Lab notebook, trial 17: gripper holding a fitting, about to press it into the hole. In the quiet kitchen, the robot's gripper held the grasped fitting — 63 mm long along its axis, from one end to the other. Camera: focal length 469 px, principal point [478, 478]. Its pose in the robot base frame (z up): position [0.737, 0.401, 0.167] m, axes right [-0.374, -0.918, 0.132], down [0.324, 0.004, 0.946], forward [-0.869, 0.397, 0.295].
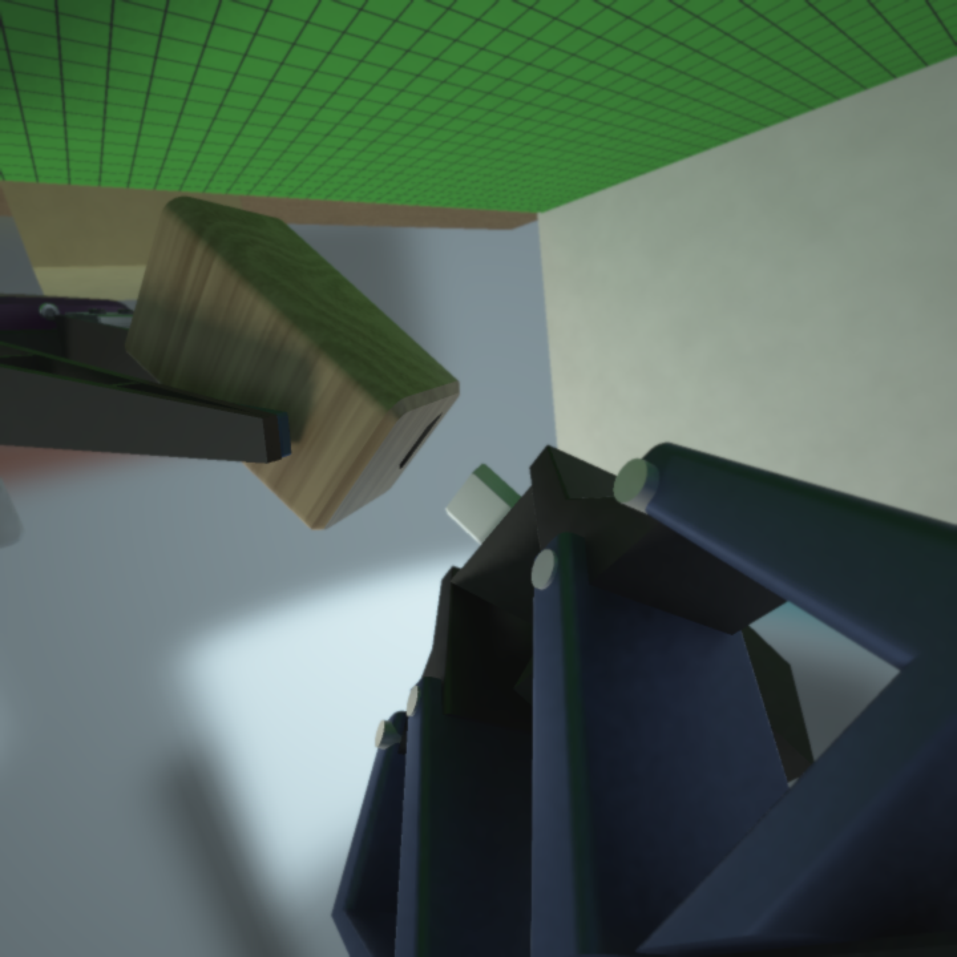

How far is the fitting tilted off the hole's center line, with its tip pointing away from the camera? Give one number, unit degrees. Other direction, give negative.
6
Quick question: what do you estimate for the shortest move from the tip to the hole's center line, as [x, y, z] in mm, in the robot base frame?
[-0.1, -0.5, -0.5]
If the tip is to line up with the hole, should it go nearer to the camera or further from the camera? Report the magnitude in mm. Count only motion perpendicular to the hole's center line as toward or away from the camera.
Nearer, 0.3 mm
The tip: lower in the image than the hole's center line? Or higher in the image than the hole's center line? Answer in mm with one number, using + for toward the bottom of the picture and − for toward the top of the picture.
0.7
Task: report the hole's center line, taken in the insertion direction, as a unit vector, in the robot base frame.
[0.00, 0.70, -0.72]
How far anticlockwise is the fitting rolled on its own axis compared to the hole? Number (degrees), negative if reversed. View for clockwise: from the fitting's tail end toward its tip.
0
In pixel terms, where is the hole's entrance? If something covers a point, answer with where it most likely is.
[417, 443]
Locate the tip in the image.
[461, 489]
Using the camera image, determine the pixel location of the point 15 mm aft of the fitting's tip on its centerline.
[520, 544]
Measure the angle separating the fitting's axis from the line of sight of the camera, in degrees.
79°
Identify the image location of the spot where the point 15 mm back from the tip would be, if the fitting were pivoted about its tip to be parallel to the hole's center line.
[520, 544]
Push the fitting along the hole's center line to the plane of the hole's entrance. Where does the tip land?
[415, 446]
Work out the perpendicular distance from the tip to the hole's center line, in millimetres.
0.8 mm
